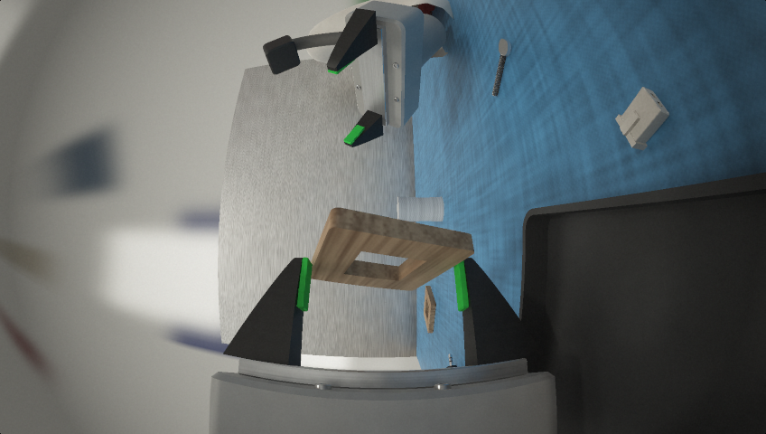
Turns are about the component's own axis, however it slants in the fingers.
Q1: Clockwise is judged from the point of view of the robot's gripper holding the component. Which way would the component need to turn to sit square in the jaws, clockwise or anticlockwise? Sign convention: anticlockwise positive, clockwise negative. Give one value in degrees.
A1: 21
